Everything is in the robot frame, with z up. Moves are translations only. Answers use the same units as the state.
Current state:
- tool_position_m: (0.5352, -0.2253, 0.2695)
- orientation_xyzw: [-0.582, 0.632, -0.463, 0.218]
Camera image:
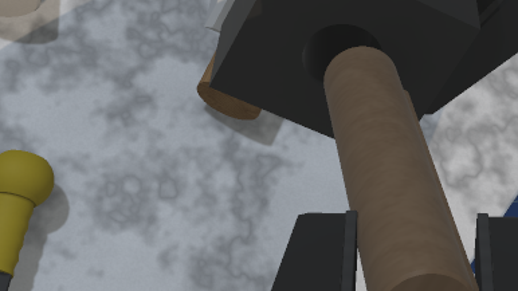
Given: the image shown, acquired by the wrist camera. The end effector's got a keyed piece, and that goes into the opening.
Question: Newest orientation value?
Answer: [-0.582, 0.632, -0.463, 0.218]
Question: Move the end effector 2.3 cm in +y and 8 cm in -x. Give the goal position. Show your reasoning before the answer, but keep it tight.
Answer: Now at (0.5352, -0.2253, 0.2695)
Move by (-0.0800, 0.0230, 0.0000)
x: 0.5352 - 0.0800 = 0.4552
y: -0.2253 + 0.0230 = -0.2023
z: 0.2695 + 0.0000 = 0.2695
Answer: (0.4552, -0.2023, 0.2695)
